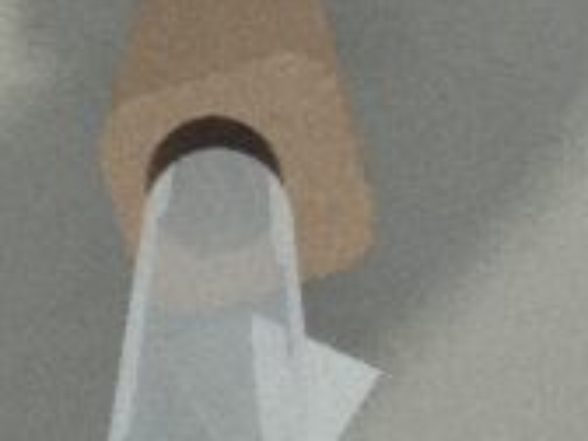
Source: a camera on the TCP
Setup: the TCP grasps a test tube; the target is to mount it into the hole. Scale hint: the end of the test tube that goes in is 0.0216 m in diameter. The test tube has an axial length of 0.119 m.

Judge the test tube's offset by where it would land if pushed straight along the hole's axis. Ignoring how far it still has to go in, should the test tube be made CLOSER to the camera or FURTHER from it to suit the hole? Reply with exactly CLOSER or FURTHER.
FURTHER
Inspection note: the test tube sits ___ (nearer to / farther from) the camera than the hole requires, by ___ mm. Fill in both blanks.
Nearer to, 4.6 mm
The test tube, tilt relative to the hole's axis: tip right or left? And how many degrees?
0°
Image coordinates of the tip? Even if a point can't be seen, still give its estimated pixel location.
(217, 221)
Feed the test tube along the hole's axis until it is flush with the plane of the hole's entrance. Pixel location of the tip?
(219, 156)
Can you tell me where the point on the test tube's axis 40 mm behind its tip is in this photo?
(214, 369)
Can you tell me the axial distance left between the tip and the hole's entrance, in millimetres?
22.6 mm
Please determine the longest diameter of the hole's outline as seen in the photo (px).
139 px
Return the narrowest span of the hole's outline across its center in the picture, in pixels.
137 px
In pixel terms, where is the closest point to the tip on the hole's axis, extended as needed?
(211, 253)
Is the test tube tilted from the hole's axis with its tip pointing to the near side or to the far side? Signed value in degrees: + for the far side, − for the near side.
2
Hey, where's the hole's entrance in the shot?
(214, 185)
